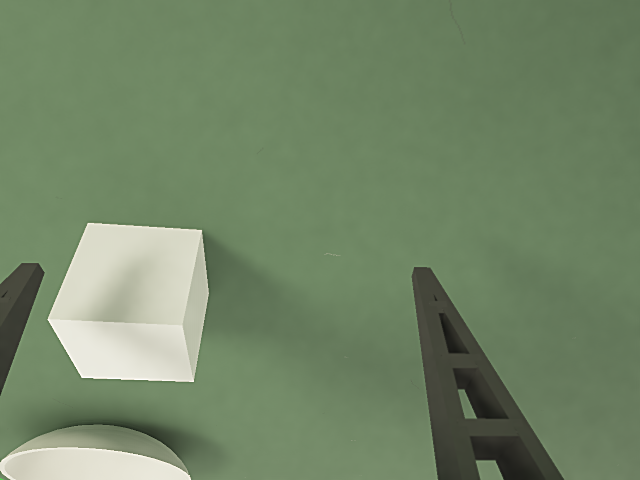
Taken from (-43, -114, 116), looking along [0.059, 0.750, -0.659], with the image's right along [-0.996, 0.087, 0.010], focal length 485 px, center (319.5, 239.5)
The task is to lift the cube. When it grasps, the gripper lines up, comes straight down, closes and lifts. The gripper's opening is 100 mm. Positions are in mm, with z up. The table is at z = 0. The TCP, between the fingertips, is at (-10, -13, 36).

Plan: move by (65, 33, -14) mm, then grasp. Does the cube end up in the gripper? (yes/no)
yes
